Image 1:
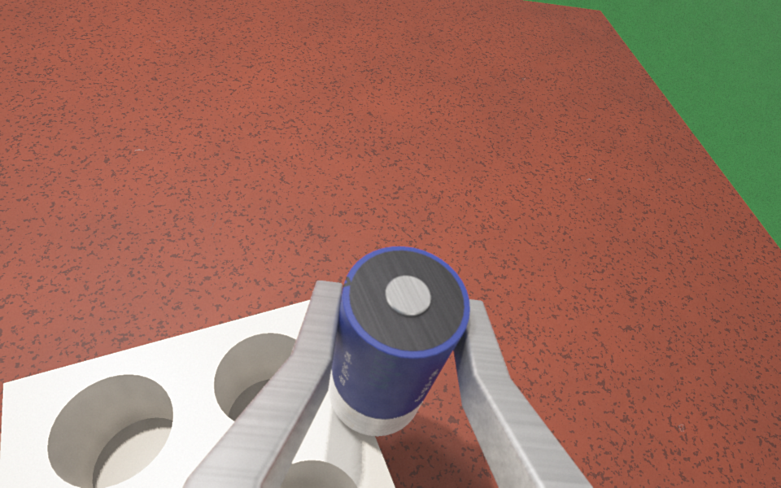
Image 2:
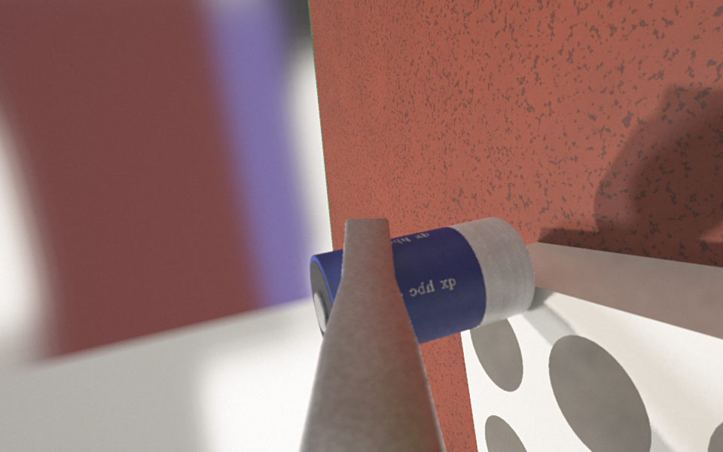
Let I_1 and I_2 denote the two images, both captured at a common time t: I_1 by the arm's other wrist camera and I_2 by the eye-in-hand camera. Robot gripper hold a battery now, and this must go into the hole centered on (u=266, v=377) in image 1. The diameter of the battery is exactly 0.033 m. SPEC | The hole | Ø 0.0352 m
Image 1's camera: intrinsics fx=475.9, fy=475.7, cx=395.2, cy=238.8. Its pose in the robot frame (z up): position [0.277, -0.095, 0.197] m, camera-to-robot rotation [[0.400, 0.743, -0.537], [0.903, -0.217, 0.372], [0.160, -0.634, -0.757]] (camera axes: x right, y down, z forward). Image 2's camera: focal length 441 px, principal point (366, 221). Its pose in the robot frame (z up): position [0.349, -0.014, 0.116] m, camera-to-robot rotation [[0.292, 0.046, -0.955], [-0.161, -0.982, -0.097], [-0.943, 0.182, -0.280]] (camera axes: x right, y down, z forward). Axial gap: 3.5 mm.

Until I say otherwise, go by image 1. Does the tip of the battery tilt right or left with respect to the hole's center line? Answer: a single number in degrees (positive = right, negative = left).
0

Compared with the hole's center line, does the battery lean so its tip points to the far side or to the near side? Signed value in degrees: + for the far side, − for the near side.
1

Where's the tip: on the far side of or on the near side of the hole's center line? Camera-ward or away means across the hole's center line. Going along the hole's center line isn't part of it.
Near side

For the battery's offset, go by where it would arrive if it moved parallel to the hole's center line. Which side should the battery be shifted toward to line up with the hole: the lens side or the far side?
the far side
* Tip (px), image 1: (375, 387)
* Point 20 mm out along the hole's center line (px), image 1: (263, 351)
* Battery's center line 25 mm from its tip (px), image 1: (386, 357)
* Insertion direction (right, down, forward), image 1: [-0.16, 0.63, 0.76]
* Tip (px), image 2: (501, 265)
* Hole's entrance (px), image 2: (493, 344)
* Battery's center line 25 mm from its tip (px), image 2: (434, 282)
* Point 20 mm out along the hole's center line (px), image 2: (446, 358)
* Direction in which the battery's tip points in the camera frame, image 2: [0.94, -0.19, 0.30]
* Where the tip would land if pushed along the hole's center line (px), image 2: (510, 263)
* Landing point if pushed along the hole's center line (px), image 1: (374, 391)

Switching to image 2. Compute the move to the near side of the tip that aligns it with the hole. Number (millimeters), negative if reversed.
-29.1

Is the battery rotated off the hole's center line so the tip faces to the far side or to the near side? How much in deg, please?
Far side, 1°
